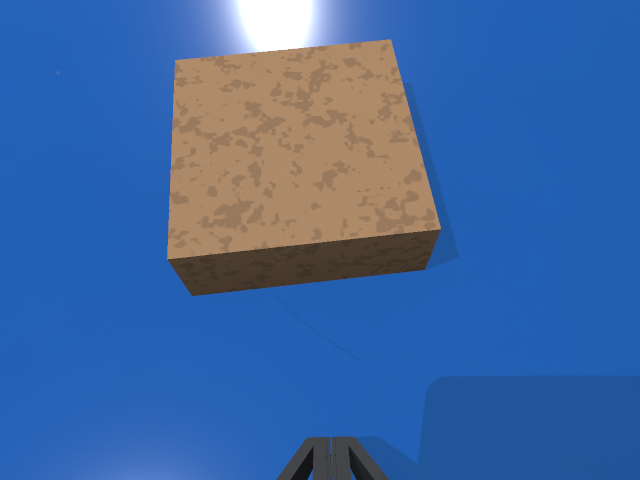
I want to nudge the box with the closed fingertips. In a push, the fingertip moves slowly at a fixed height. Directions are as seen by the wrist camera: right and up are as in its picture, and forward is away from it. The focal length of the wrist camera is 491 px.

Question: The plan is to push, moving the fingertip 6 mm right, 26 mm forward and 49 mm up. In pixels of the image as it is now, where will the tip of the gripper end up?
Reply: [351, 220]

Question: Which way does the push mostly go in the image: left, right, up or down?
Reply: up

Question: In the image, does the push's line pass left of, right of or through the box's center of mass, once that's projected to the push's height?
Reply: Right of it

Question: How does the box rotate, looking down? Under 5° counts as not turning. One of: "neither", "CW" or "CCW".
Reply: CCW
